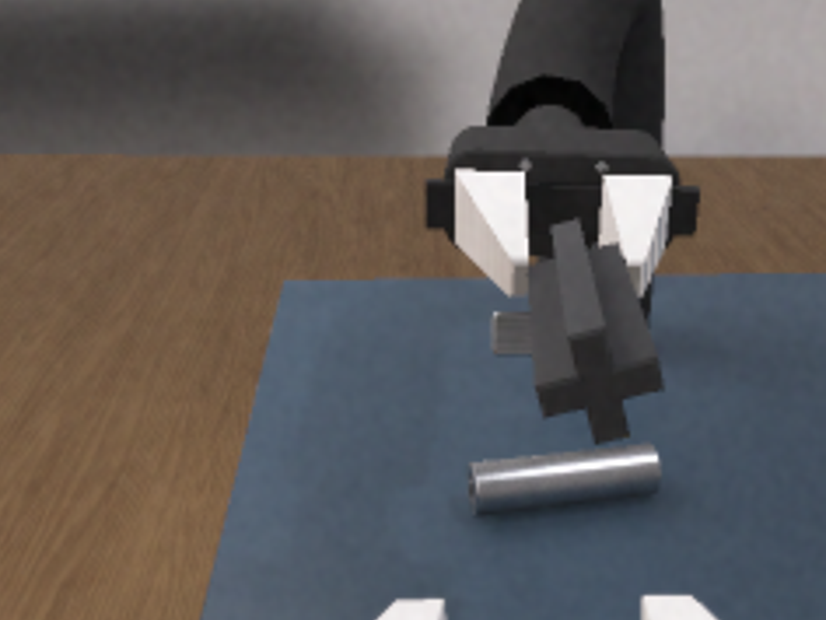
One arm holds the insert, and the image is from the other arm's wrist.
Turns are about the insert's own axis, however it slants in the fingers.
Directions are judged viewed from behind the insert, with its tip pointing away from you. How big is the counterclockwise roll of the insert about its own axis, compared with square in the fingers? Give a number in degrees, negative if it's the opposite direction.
-16

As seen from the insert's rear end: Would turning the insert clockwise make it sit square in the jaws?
No

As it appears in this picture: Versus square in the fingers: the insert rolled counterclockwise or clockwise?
Counterclockwise

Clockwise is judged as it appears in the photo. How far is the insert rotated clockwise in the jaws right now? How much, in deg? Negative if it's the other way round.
-16
